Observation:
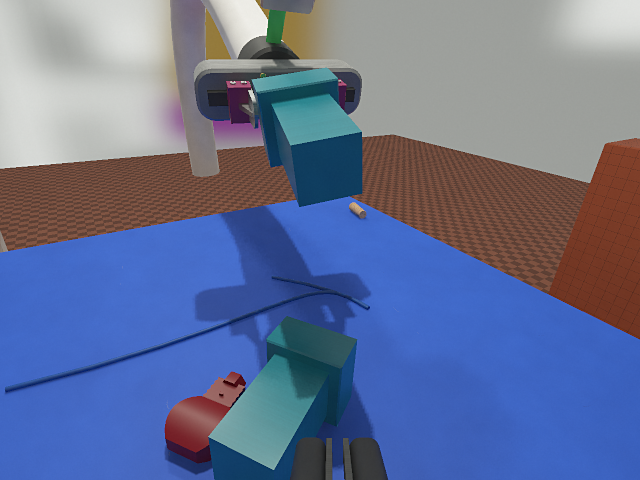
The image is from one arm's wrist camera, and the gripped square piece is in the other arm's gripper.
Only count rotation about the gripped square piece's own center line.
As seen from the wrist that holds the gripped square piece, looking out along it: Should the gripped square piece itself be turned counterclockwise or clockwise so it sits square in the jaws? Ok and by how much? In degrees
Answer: Counterclockwise, 8°
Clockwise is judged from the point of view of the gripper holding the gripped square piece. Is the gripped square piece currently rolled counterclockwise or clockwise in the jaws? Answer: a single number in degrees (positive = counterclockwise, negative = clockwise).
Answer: -8
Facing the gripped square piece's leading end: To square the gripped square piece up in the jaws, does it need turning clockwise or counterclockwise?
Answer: Clockwise
